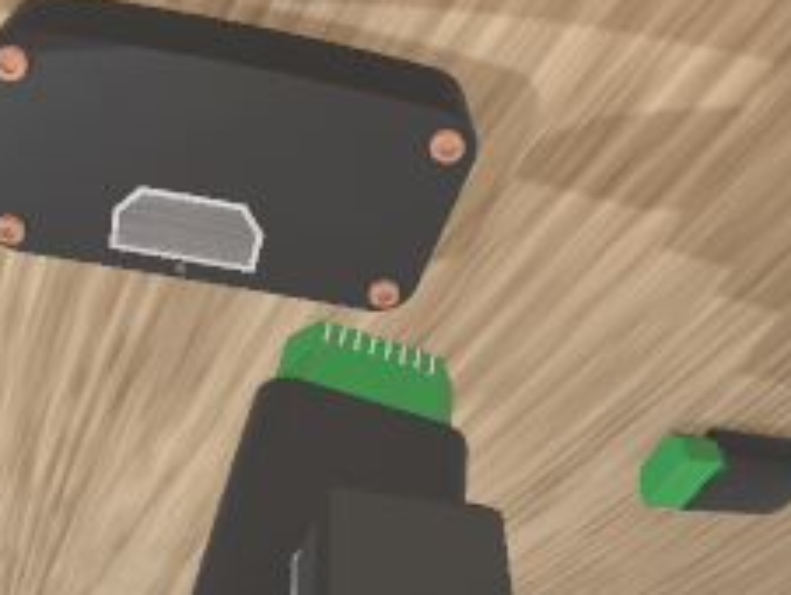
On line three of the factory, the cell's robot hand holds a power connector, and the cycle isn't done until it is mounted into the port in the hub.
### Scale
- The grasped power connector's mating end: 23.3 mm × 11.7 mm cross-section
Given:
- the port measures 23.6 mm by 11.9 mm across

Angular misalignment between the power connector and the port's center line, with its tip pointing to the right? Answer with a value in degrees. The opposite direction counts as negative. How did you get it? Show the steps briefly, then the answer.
Tip at (369, 368)
10 mm back along its center line: (359, 421)
If it were straight, that would be at (372, 427)
The difference has a component of 14.3 px to the left
At about 7.91 px/mm, that's 14.3 / 7.91 = 1.8 mm
Its back end leans asin(1.8 / 10) = 10° that way, so its tip points to the right
Answer: 10
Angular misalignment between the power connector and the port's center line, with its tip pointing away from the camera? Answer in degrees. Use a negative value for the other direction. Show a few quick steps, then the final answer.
Tip at (369, 368)
10 mm back along its center line: (359, 421)
If it were straight, that would be at (372, 427)
The difference has a component of 4.9 px nearer to the camera
At about 4.94 px/mm, that's 4.9 / 4.94 = 1.0 mm
Its back end leans asin(1.0 / 10) = 6° that way, so its tip points further from the camera
Answer: 6
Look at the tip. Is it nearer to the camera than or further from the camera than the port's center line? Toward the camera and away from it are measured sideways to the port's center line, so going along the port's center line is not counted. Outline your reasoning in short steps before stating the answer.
Tip at (369, 368), port at (187, 228)
Gap along the axis ≈ 34.7 mm
Pushed straight in, it lands at (360, 210)
Its miss has a component of 31.2 px nearer to the camera
Scale that way ≈ 4.72 px/mm
Offset = 31.2 / 4.72 = 6.6 mm
Answer: nearer
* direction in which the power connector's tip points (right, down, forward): [0.11, -0.67, 0.73]
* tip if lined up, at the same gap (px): (157, 386)
